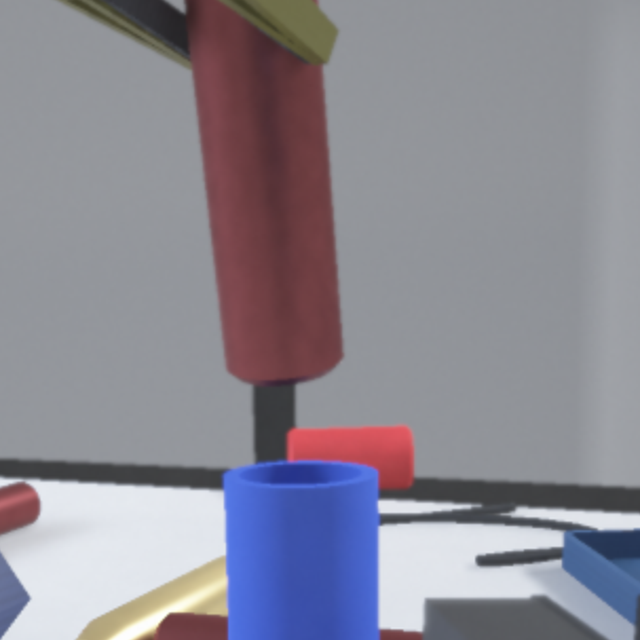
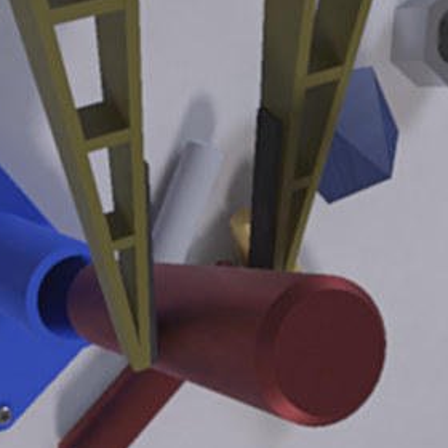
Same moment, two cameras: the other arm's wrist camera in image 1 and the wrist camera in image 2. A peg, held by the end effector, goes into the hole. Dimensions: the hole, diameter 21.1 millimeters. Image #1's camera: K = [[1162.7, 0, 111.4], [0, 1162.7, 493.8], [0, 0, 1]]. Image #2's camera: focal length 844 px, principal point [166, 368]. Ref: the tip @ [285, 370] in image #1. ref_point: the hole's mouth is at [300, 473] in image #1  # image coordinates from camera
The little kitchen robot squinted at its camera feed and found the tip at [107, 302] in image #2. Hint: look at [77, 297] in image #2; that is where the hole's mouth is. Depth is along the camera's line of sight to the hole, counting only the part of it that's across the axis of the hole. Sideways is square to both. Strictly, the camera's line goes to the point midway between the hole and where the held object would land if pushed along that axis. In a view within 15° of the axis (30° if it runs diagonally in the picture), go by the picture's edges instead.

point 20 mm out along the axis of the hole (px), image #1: [297, 357]
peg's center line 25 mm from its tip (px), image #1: [271, 220]
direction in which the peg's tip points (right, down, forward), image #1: [0.15, 0.91, 0.38]
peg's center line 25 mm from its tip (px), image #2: [147, 311]
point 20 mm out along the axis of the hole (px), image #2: [115, 317]
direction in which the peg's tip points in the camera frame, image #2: [-0.37, -0.14, 0.92]
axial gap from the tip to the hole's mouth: 18.1 mm
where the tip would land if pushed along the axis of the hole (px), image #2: [73, 285]
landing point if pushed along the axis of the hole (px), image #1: [287, 476]
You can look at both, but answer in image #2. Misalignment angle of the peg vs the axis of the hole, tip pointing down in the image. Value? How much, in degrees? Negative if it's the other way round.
4
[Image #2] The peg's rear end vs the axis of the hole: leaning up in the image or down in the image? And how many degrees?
4 degrees up
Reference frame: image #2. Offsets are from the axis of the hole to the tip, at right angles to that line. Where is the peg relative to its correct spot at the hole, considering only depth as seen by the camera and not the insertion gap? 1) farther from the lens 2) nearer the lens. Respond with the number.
2
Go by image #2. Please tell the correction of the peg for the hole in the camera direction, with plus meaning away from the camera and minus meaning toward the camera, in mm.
+2.3 mm
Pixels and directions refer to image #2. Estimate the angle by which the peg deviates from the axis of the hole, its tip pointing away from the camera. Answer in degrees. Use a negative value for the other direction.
13
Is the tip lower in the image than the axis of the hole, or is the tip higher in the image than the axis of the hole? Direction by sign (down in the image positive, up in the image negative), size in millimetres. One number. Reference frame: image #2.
-2.2
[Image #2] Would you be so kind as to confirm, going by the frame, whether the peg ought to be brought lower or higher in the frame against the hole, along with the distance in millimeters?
Lower, 2.2 mm
